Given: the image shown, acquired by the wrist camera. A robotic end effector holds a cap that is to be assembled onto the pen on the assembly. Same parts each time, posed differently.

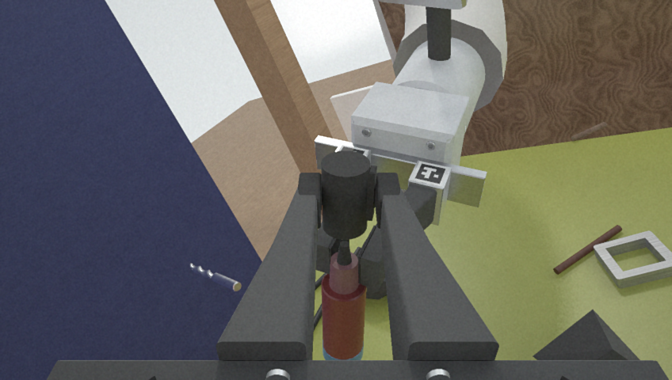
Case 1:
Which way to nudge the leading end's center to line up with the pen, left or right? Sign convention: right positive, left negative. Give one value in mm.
0
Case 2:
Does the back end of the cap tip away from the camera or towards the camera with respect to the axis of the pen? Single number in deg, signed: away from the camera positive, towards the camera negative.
0
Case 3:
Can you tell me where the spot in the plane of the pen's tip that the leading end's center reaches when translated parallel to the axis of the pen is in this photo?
(344, 244)
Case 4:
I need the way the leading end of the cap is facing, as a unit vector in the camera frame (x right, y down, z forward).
[0.00, 0.81, 0.58]

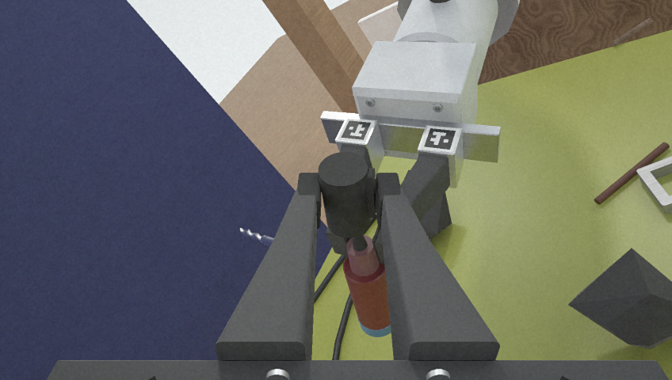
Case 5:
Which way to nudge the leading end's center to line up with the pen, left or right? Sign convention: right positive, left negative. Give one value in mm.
2
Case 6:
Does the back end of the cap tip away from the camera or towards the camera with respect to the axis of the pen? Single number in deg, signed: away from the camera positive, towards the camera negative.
-2
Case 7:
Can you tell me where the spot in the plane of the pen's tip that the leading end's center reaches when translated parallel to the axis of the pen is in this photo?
(351, 231)
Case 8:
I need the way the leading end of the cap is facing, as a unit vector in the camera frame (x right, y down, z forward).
[0.10, 0.69, 0.72]

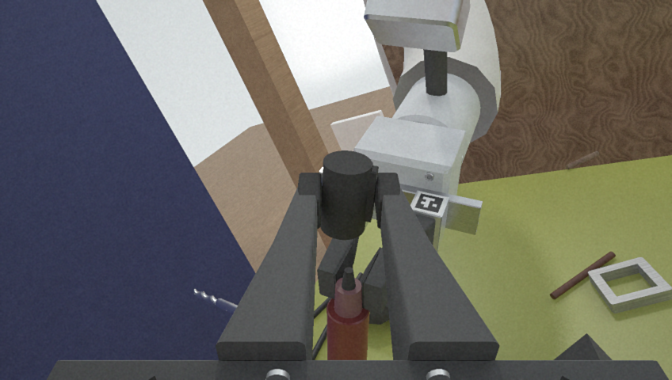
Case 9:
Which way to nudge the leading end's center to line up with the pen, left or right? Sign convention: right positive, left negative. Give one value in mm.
3
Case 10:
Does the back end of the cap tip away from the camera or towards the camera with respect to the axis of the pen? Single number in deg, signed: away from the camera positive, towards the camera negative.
0
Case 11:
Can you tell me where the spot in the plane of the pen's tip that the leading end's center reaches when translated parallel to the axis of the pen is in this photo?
(342, 277)
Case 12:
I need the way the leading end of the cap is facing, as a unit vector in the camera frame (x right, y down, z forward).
[-0.06, 0.84, 0.54]

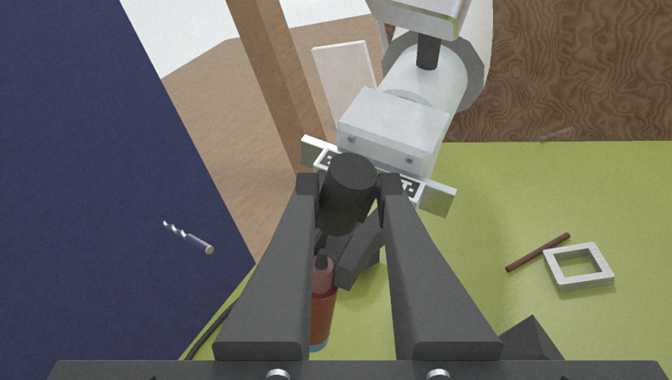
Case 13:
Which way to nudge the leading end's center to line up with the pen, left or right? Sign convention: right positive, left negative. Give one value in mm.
-3
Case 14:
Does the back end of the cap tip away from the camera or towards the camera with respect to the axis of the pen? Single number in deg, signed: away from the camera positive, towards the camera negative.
-6
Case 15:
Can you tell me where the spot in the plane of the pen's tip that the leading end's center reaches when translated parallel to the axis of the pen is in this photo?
(327, 262)
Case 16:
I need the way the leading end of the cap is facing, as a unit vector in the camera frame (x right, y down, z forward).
[-0.24, 0.64, 0.73]

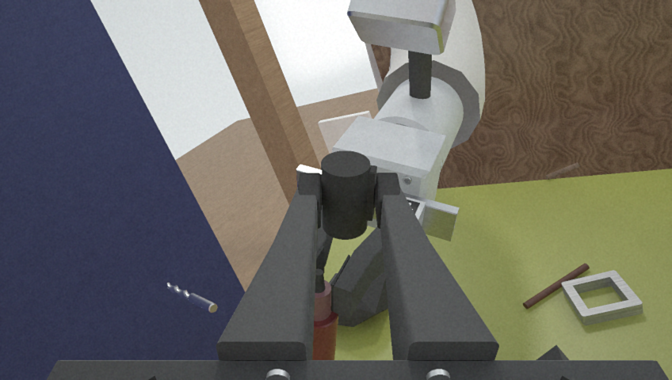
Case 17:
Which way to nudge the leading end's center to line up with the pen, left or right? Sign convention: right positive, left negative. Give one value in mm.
-9
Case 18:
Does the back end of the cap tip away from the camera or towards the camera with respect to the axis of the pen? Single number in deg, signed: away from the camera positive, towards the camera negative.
-3
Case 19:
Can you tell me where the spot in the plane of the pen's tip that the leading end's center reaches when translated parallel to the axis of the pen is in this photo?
(340, 271)
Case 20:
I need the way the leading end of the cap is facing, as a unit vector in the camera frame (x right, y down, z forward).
[0.00, 0.81, 0.58]

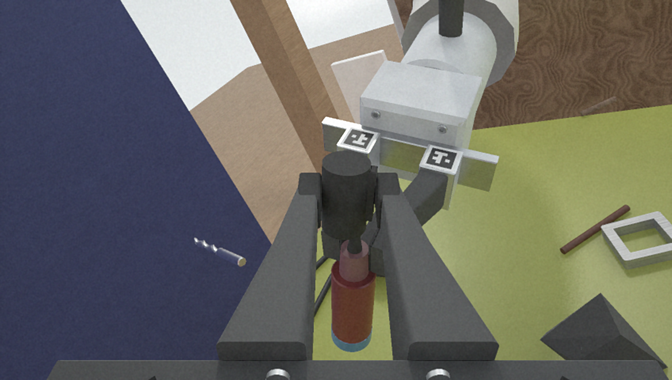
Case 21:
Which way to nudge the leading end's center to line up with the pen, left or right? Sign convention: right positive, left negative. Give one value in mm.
5
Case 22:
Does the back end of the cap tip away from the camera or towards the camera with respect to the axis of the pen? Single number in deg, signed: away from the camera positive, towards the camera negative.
5
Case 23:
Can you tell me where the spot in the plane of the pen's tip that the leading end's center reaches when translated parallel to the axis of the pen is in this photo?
(343, 234)
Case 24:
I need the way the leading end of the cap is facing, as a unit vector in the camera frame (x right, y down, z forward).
[-0.03, 0.83, 0.56]

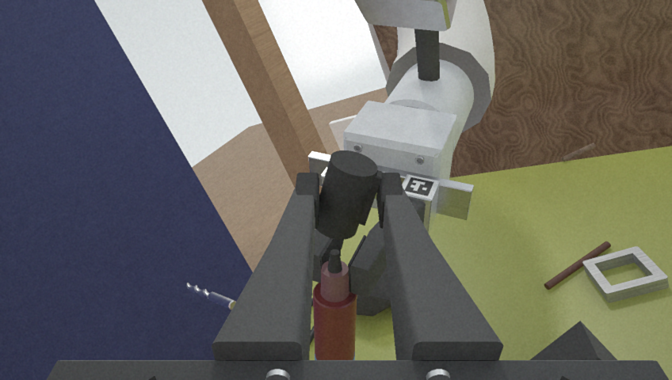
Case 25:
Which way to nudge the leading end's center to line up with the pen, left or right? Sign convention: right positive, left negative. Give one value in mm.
0
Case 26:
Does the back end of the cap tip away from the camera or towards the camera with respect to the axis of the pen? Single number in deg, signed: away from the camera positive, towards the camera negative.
0
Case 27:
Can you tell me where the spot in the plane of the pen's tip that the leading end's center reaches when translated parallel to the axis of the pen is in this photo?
(334, 259)
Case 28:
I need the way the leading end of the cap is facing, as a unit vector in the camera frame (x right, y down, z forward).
[-0.24, 0.82, 0.52]

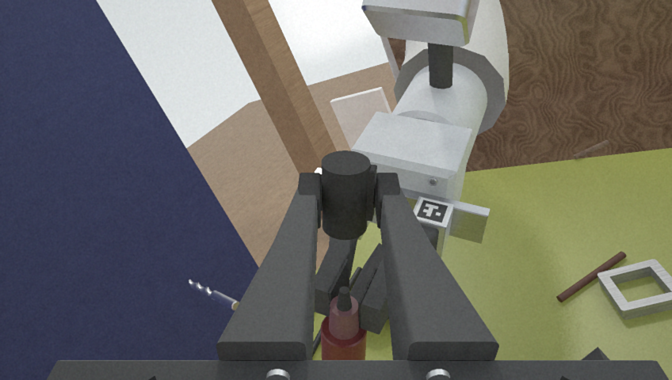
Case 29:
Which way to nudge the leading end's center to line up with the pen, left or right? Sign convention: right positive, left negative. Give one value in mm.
0
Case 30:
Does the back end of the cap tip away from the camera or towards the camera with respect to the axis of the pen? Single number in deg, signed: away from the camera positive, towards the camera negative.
2
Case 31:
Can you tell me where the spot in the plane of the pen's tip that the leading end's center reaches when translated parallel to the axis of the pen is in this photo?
(344, 265)
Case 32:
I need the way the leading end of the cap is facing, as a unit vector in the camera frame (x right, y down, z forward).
[0.00, 0.84, 0.55]
